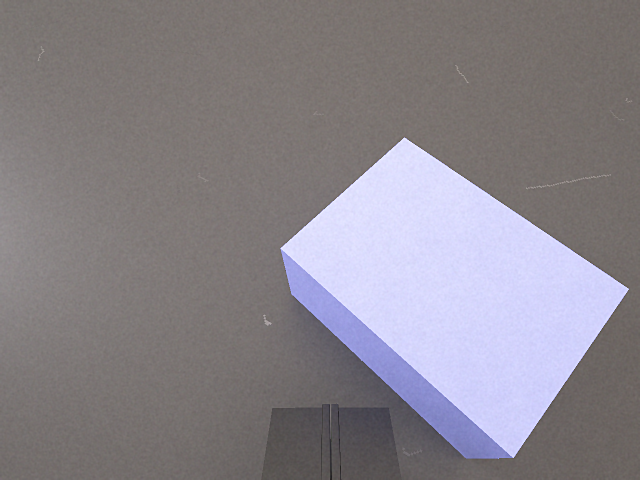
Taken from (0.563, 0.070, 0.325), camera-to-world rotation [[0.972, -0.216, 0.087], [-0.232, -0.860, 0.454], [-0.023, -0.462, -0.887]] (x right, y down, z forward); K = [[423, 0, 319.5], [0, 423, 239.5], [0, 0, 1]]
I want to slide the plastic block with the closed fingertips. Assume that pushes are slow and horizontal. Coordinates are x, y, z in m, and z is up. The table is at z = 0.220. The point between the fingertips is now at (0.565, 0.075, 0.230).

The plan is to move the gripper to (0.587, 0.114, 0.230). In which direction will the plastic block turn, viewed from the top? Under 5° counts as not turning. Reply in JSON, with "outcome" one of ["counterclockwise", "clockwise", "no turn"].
{"outcome": "clockwise"}
